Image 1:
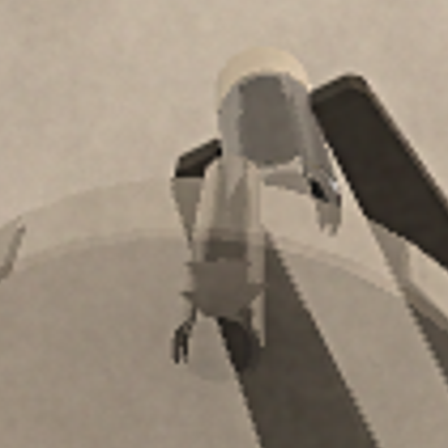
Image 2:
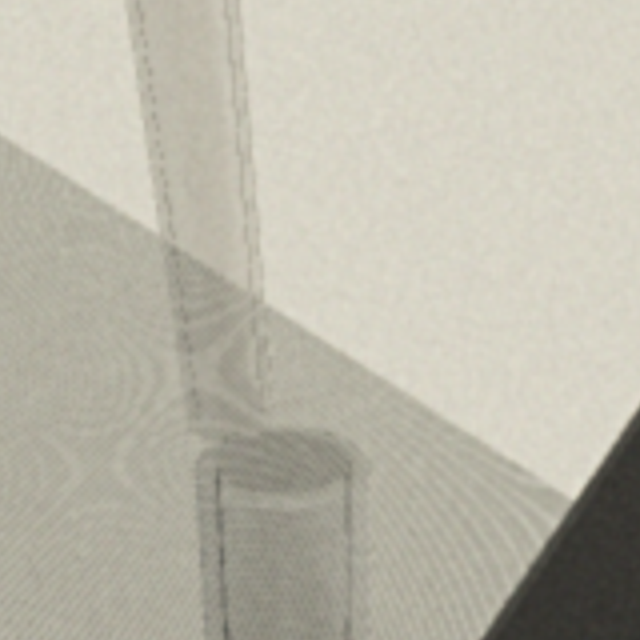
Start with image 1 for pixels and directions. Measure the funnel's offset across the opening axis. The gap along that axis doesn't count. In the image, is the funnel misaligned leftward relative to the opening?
Yes

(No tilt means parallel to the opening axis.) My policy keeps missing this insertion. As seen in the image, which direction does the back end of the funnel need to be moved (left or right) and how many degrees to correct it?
Right, 4.2 degrees

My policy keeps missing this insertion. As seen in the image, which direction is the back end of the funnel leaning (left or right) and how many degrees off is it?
Left, 4.2 degrees

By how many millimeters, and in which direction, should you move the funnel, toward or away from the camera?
4.5 mm away from the camera

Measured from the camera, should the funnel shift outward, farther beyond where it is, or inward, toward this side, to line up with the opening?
Outward

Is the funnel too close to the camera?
Yes.
